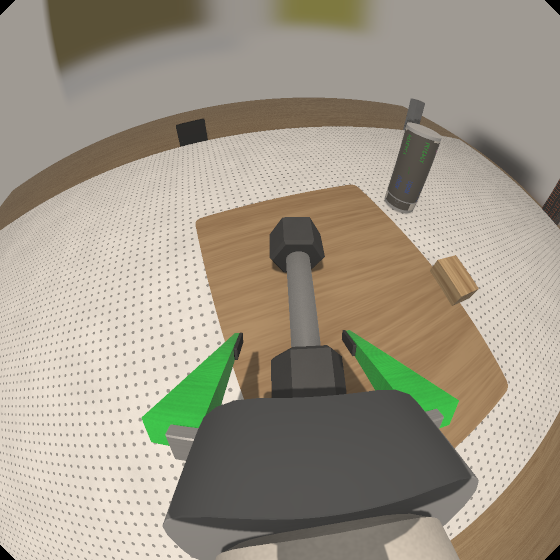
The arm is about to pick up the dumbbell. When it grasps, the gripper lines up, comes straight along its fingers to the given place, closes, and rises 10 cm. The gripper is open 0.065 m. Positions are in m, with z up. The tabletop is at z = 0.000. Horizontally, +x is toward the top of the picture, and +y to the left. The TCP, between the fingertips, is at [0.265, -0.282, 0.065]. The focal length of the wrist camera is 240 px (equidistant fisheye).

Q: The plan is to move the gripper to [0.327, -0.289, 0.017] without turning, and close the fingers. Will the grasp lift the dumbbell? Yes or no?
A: Yes
